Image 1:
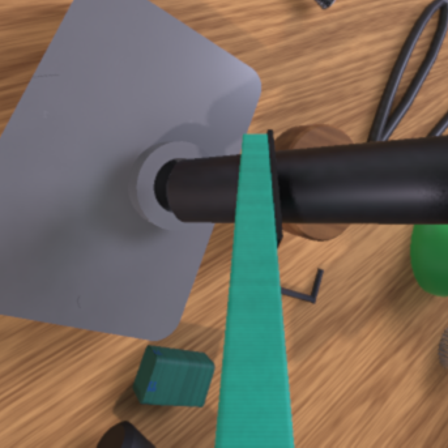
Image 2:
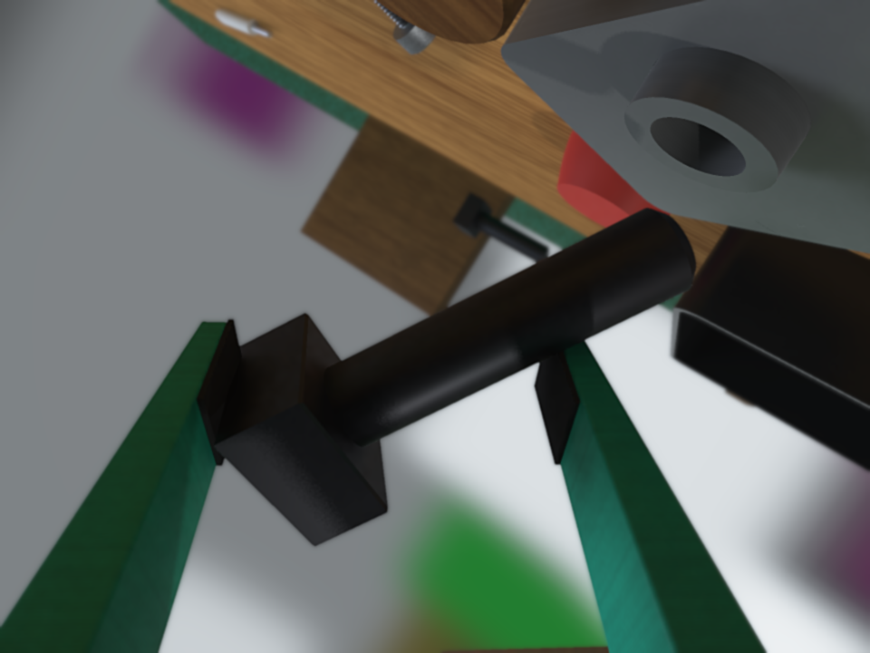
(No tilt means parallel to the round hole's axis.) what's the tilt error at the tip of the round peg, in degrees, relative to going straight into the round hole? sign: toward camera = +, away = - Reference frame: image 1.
+29°
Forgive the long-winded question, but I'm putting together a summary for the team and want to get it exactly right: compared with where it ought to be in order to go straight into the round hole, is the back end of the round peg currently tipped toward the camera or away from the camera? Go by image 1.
Away
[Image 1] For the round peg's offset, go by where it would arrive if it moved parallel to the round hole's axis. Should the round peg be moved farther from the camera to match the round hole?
Yes
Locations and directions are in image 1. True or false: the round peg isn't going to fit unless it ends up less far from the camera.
False
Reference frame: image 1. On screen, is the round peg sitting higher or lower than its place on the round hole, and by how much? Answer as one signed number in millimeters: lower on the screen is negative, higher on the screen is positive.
-1.3 mm
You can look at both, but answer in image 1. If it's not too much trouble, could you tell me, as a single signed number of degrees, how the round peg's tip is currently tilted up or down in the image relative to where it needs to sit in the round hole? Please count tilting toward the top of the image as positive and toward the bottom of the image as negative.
-13°
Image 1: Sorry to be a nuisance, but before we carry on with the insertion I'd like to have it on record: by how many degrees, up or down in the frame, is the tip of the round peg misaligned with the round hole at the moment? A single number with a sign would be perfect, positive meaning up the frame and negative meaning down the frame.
-13°
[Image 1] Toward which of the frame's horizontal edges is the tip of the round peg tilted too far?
Toward the bottom edge
